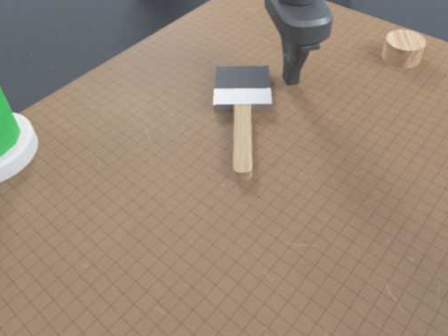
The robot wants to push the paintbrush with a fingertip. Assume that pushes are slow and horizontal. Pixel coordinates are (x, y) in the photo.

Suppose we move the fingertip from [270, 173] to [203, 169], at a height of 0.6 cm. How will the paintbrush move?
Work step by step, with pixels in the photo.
In the photo, it goes mostly left.
The center of mass is at [242, 103].
The push's line passes below the center of mass.
Pushing left, below the center of mass, turns it clockwise.
Answer: It slides, and turns clockwise by about 25° (seen from above).
